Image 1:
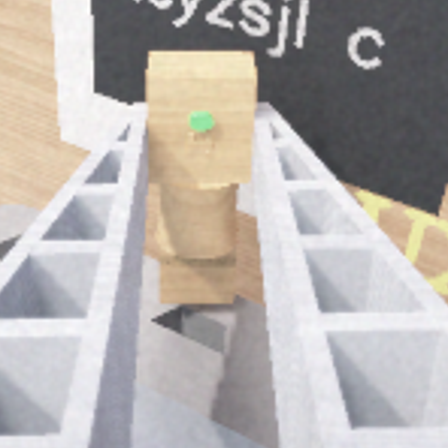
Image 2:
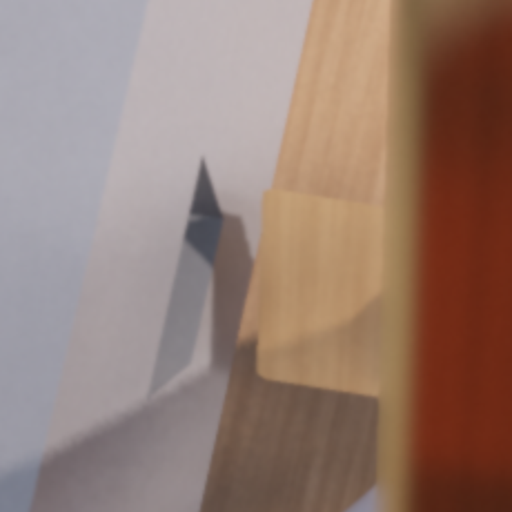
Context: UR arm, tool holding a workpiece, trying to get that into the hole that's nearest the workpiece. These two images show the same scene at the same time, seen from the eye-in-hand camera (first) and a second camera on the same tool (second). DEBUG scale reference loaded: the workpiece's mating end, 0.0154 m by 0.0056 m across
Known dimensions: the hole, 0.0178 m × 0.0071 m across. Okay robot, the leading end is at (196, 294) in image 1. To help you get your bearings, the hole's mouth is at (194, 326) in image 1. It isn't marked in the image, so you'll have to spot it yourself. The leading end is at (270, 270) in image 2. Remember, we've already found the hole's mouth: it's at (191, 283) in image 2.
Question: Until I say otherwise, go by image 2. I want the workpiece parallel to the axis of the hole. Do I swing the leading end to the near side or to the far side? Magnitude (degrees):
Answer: Far side, 2°
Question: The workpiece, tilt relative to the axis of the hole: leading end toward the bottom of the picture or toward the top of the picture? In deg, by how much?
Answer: Down, 1°
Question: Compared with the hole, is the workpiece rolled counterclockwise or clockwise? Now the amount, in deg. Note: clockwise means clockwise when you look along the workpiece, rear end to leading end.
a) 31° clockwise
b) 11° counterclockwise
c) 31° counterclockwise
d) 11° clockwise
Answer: c
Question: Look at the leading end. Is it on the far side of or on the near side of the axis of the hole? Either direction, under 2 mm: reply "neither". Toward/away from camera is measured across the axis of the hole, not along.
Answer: Far side
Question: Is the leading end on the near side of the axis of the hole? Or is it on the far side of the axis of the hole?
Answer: Far side
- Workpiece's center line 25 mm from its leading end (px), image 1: (198, 197)
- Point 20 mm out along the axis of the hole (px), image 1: (197, 253)
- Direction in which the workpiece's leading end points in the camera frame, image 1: [-0.02, 0.86, 0.51]
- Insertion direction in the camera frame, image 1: [-0.03, 0.84, 0.55]
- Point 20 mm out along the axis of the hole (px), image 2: (463, 334)
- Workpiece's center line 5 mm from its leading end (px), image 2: (336, 281)
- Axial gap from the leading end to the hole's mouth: 4.0 mm
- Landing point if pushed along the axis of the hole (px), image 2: (218, 261)
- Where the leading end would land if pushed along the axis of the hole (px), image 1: (195, 308)
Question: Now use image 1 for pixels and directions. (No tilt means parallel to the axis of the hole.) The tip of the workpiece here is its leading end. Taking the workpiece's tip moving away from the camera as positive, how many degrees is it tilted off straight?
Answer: -2°
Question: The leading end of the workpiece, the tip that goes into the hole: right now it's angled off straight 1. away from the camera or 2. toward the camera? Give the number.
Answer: 2
